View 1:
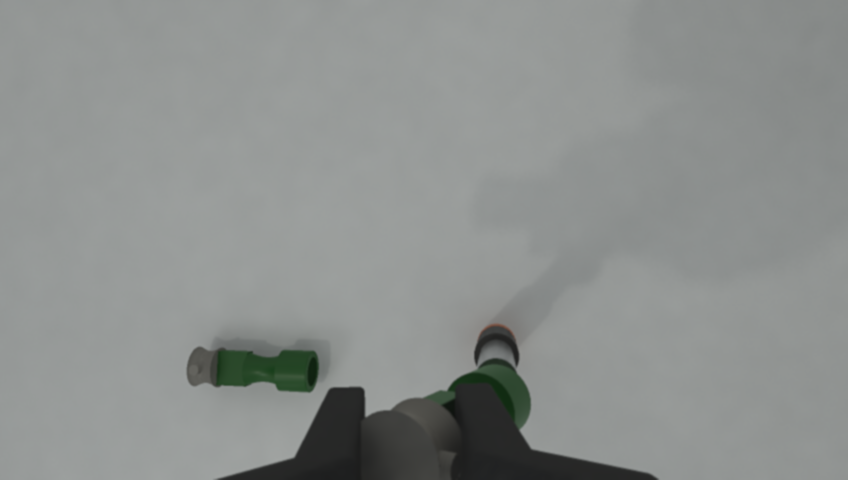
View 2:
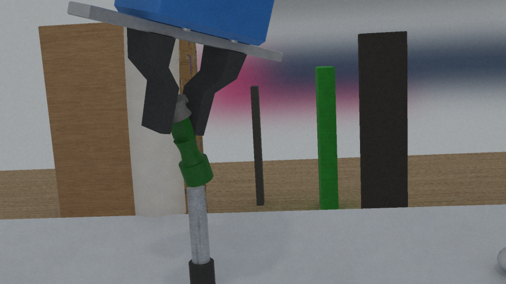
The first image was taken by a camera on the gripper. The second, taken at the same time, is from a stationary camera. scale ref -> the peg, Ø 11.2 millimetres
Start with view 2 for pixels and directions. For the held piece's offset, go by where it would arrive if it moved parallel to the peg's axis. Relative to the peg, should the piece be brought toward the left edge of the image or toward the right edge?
It should be brought toward the left edge.

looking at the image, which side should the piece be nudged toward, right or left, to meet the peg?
left

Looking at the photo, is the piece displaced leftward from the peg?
No

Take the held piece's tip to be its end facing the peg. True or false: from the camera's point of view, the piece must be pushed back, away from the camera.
True

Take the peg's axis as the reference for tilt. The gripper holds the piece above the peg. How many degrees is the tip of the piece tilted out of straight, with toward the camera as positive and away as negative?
-13°

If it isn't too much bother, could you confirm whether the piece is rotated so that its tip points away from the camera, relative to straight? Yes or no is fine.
Yes

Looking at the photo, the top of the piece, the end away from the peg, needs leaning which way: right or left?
right

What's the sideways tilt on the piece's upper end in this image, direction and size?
Left, 14°

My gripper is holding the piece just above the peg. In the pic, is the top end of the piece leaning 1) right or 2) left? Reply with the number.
2
